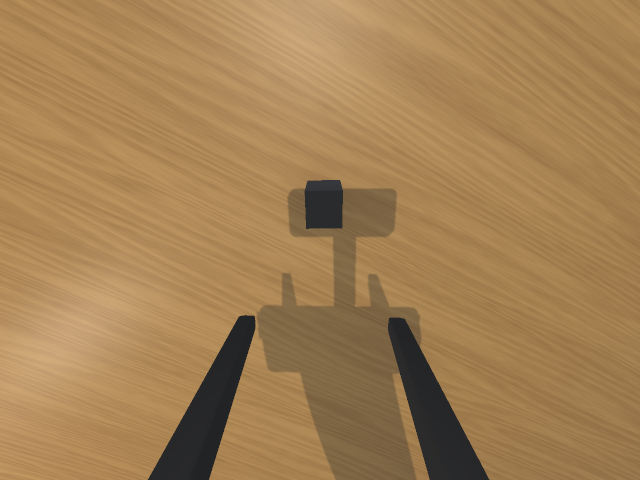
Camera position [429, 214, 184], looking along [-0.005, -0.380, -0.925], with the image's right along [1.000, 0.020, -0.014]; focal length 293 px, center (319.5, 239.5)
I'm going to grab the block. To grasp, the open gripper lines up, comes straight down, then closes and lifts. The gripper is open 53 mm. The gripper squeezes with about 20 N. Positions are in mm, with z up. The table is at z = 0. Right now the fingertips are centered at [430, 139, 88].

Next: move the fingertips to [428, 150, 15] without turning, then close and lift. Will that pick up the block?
No

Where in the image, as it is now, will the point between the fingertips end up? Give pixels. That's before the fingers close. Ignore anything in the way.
[320, 231]
